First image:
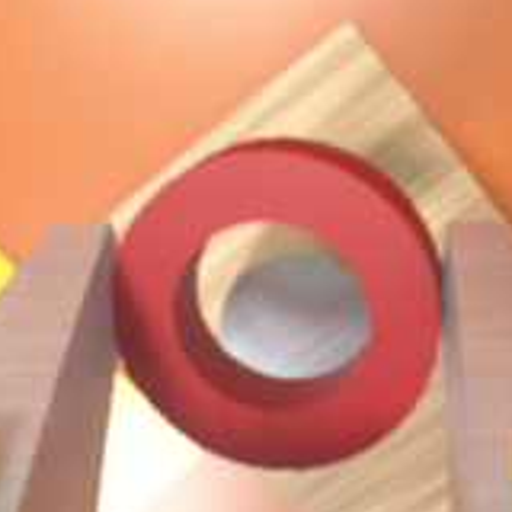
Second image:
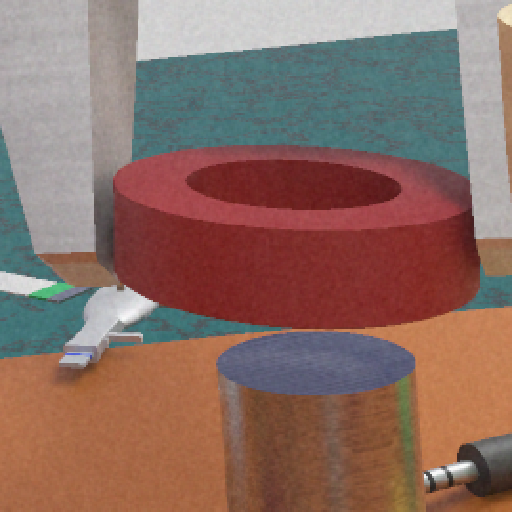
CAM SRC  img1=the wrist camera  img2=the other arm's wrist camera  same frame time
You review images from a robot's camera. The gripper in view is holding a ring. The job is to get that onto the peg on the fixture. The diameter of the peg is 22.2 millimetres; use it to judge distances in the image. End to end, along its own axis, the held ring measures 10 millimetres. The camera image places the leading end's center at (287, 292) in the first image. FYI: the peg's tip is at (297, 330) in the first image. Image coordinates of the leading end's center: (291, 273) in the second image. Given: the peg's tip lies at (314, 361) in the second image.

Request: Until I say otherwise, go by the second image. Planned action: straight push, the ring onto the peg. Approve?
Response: Not yet. Swing the ring's back end 4 deg left, pivoting on its leading end. Shift the ring 1.8 mm right and 9.6 mm away from the camera. Then slide it straight on.
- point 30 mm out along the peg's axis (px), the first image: (268, 423)
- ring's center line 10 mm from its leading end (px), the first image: (269, 319)
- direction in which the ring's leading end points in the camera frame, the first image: [0.12, -0.25, 0.96]
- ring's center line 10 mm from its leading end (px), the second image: (292, 184)
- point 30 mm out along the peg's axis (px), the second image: (295, 106)
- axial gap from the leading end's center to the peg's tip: 13.3 mm
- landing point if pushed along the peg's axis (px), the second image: (300, 391)
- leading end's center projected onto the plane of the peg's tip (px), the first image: (298, 262)
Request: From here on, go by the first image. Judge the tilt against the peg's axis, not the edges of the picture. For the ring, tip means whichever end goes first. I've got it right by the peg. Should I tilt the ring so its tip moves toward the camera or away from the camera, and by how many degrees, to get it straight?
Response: Tip away from the camera, 2°
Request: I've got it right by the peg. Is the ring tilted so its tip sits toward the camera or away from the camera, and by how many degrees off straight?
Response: Tip toward the camera, 2°
